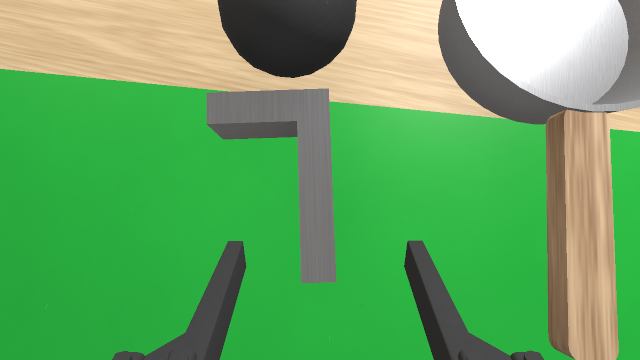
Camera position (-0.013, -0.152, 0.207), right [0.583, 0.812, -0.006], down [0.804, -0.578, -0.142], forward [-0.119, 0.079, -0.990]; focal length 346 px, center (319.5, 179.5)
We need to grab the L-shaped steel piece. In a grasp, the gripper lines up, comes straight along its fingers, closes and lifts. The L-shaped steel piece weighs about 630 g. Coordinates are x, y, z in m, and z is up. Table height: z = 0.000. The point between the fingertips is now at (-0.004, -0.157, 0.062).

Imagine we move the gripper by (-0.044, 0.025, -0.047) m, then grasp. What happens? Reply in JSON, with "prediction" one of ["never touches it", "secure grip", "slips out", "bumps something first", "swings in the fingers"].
{"prediction": "secure grip"}

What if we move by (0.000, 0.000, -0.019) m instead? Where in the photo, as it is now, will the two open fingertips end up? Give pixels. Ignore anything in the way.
(253, 251) and (396, 251)

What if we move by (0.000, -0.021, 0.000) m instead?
(202, 284) and (364, 284)
